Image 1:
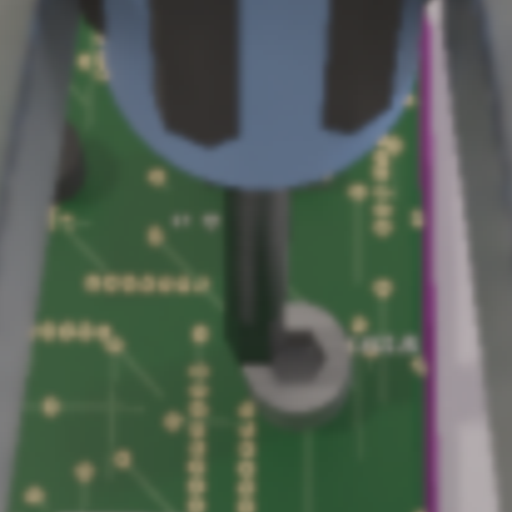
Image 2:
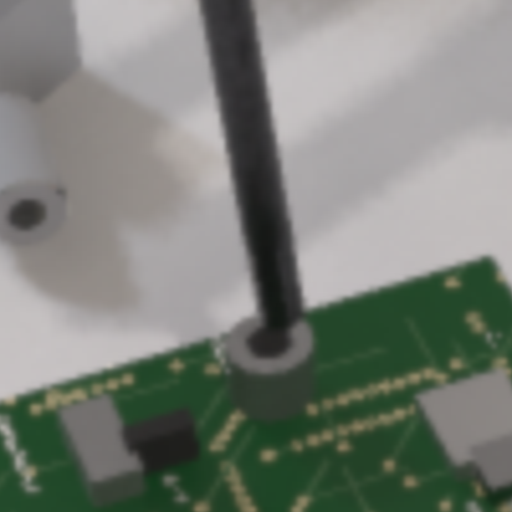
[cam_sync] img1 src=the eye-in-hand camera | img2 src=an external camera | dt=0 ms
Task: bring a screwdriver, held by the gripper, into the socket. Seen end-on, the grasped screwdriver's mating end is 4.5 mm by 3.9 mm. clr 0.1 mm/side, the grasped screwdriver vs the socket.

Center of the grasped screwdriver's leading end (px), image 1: (254, 342)
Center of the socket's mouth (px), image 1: (296, 357)
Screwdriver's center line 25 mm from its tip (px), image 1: (257, 216)
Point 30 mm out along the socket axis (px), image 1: (288, 245)
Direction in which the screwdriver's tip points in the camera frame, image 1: [0.03, 0.57, 0.82]
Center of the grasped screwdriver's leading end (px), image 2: (282, 316)
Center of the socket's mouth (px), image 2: (269, 342)
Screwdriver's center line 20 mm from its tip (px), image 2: (253, 155)
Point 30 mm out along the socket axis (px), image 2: (256, 100)
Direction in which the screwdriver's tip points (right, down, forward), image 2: [-0.01, 0.79, 0.62]
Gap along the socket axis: 5.8 mm
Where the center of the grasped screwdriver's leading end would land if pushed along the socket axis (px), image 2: (284, 361)
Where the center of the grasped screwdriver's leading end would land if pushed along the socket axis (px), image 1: (257, 361)
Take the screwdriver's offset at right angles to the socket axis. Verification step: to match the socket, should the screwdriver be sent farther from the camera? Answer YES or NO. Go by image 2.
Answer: YES
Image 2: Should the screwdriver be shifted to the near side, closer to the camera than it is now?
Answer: No
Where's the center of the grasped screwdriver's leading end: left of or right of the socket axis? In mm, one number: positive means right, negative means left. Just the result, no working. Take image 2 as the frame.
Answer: 1.3
